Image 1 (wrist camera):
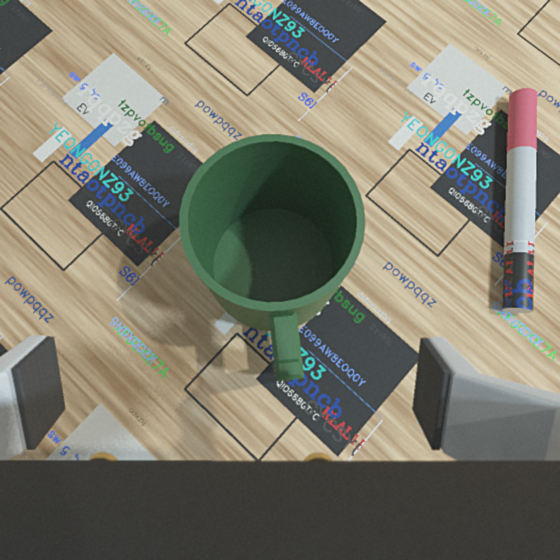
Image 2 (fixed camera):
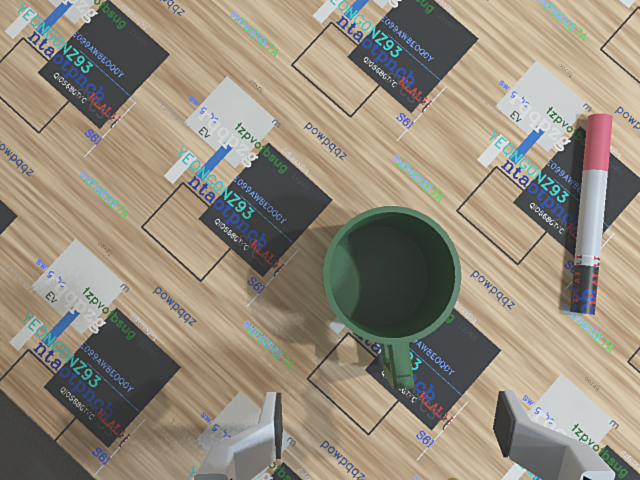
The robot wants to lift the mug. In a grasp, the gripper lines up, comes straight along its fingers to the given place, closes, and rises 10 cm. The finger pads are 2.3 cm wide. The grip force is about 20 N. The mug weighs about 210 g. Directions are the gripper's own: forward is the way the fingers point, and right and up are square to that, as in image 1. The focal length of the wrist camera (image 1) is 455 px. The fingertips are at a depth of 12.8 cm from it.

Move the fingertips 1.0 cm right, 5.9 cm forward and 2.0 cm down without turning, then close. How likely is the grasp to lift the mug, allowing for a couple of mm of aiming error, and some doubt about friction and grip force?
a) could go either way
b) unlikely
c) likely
a

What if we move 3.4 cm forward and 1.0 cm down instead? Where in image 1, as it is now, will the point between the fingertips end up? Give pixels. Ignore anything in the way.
(246, 349)

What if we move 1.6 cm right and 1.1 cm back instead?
(297, 395)
